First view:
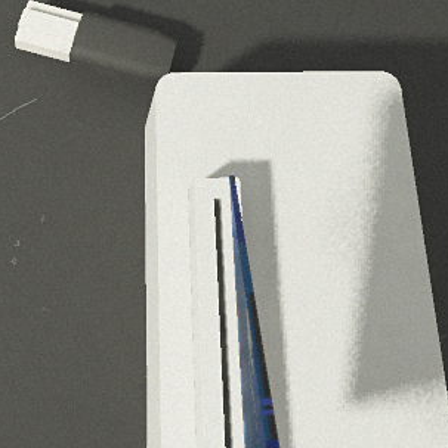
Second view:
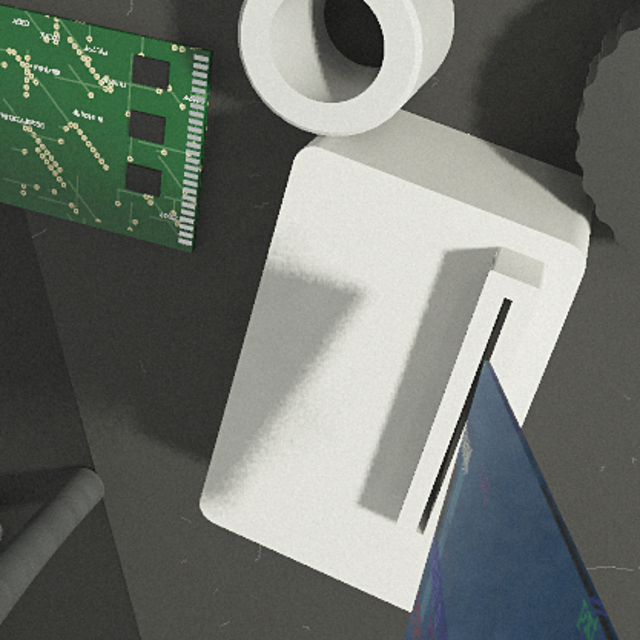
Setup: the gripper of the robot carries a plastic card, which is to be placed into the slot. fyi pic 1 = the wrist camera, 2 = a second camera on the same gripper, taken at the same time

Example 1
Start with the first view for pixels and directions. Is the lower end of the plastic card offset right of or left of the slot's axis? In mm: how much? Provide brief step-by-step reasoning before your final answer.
Tip at (241, 344), slot at (224, 346)
Gap along the axis ≈ 27.5 mm
Pushed straight in, it lands at (217, 348)
Its miss has a component of 7.7 px left
Scale that way ≈ 5.2 px/mm
Offset = 7.7 / 5.2 = 1.5 mm
Answer: 1.5 mm left

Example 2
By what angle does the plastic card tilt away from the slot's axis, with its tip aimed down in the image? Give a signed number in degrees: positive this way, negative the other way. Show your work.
Tip at (241, 344)
20 mm back along its center line: (247, 404)
If it were straight, that would be at (265, 341)
The difference has a component of 63.6 px down in the image
At about 8.09 px/mm, that's 63.6 / 8.09 = 7.9 mm
Its rear end leans asin(7.9 / 20) = 23° that way, so its tip points up in the image
Answer: -23

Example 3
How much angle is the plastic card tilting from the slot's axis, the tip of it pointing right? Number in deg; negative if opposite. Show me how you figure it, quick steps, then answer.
Tip at (241, 344)
20 mm back along its center line: (247, 404)
If it were straight, that would be at (265, 341)
The difference has a component of 15.9 px left
At about 7.04 px/mm, that's 15.9 / 7.04 = 2.3 mm
Its rear end leans asin(2.3 / 20) = 7° that way, so its tip points right
Answer: 7

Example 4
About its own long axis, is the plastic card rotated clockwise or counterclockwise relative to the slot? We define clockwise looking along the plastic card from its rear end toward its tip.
counterclockwise
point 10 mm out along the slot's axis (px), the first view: (233, 345)
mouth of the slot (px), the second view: (461, 422)
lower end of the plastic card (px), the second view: (437, 530)
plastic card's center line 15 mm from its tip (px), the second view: (442, 574)
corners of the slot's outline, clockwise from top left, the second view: (502, 300), (511, 304), (424, 532), (416, 528)
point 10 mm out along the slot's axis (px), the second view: (450, 456)
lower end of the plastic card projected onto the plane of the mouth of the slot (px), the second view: (469, 424)
